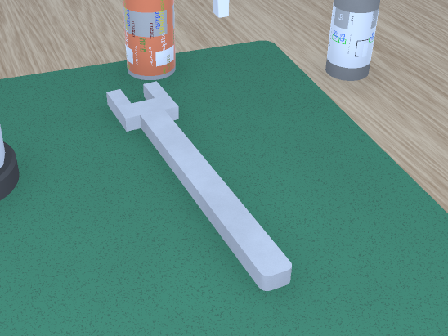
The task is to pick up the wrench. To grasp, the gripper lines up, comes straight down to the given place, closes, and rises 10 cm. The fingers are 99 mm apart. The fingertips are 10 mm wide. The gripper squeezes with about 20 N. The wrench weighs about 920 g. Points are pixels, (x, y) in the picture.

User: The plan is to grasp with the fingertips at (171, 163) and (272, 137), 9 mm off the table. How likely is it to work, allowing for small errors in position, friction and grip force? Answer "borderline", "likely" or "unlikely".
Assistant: borderline
